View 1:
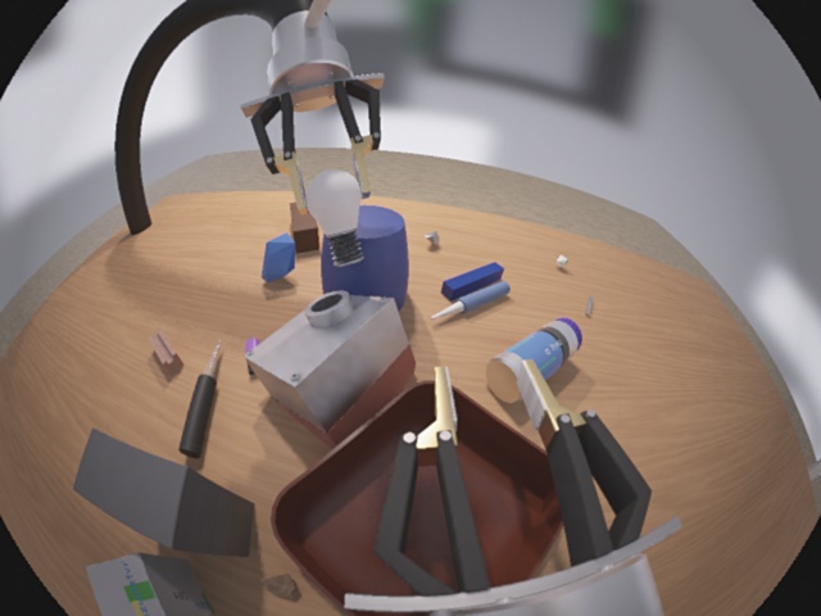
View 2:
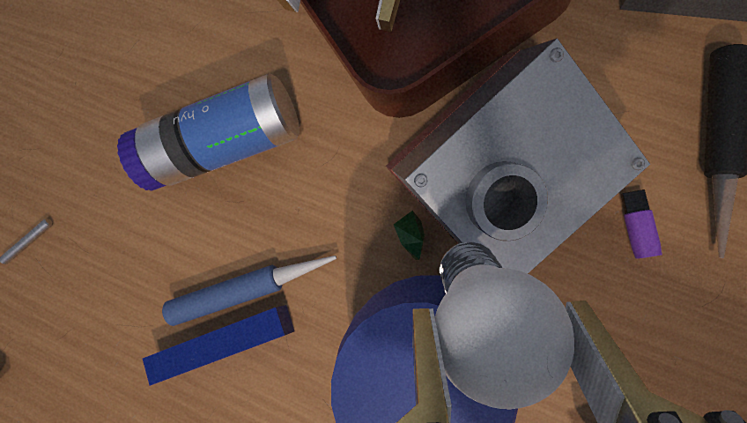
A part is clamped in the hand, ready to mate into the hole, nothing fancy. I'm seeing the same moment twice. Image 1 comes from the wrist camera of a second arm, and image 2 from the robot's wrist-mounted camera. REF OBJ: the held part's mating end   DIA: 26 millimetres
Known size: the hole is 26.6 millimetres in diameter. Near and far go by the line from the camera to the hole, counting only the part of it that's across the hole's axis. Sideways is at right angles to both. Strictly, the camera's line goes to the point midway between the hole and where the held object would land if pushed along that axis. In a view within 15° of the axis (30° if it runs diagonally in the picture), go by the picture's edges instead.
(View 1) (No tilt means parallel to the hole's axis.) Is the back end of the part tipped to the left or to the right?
right
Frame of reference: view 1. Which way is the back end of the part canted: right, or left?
It's canted right.
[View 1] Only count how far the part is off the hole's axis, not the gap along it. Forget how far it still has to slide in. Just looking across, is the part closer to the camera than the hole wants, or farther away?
farther away
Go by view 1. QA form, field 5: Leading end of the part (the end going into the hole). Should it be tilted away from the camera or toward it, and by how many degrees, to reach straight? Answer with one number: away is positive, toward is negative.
5°
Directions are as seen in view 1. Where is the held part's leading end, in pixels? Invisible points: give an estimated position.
(348, 261)
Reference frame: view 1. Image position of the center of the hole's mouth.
(326, 302)
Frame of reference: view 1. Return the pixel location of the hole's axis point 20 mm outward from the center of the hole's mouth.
(316, 279)
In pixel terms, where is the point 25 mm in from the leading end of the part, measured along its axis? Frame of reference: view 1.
(341, 232)
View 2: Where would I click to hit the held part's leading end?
(467, 267)
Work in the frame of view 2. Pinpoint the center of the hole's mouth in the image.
(510, 203)
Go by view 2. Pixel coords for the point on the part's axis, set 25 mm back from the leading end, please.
(480, 294)
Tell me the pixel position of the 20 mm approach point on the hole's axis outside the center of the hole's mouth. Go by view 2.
(529, 211)
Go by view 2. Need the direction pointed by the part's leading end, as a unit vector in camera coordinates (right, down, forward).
[-0.01, -0.30, 0.95]
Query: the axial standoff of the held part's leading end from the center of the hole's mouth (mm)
17
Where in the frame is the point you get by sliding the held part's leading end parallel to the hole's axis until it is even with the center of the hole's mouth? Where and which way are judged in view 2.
(456, 256)
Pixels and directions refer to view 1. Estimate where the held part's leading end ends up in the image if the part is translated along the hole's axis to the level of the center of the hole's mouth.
(355, 280)
